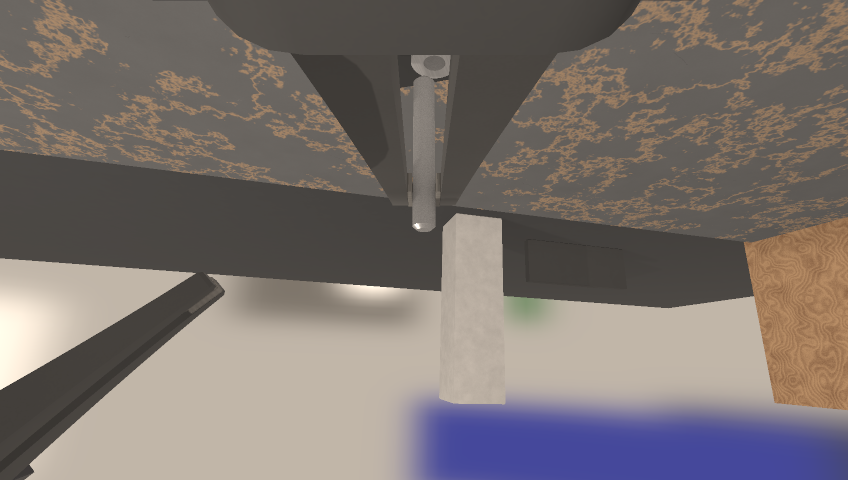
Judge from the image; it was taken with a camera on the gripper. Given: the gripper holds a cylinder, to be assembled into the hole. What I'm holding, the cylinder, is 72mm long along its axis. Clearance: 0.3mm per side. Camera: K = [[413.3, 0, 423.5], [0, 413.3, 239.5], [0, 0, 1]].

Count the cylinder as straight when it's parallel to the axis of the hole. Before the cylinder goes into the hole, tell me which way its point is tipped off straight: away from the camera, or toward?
Toward
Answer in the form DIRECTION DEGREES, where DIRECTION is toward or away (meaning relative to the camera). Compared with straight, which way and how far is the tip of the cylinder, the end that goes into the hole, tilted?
toward 2
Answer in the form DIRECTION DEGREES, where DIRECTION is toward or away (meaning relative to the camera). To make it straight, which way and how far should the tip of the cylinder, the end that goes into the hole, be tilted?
away 2
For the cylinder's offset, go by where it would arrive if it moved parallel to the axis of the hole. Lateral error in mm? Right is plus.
-4.6 mm
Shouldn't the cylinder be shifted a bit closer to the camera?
No
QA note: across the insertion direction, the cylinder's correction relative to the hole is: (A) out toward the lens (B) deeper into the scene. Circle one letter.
B
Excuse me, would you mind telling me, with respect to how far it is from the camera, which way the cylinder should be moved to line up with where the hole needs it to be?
Farther from the camera
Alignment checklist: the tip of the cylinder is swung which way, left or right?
left
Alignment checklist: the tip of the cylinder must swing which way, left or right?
right
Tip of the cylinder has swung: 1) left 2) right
1
